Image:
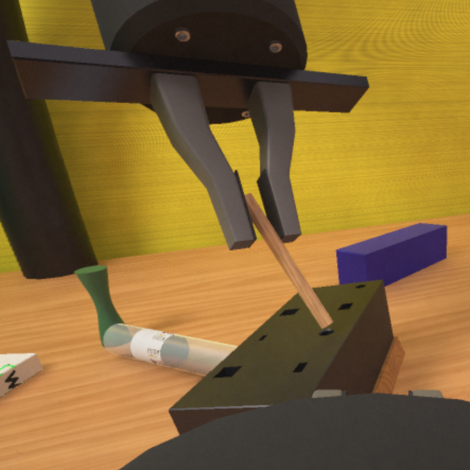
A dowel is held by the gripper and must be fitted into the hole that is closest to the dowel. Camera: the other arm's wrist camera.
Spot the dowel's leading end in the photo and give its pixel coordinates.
(327, 324)

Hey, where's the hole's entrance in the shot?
(326, 332)

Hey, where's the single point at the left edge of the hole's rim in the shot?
(319, 334)

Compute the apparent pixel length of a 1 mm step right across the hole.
2.2

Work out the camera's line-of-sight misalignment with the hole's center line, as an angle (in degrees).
69

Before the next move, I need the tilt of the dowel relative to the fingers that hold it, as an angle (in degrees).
19

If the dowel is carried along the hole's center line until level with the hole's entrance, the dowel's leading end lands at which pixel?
(329, 334)

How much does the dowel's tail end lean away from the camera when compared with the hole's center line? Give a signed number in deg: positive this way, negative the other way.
12

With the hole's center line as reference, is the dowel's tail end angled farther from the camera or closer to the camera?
farther

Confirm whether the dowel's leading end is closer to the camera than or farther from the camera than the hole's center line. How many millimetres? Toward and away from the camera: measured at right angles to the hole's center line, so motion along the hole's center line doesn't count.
2.9 mm closer

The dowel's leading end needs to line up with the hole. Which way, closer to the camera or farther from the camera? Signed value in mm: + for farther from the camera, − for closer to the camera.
2.9

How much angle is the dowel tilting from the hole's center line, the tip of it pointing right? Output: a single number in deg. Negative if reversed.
18
